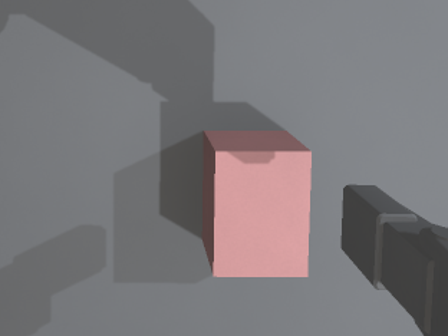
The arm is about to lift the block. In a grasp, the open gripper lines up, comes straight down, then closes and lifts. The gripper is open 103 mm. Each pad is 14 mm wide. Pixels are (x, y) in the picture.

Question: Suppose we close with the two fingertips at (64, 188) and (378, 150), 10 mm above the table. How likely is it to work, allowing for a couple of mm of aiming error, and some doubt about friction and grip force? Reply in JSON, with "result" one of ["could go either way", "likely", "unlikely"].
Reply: {"result": "likely"}
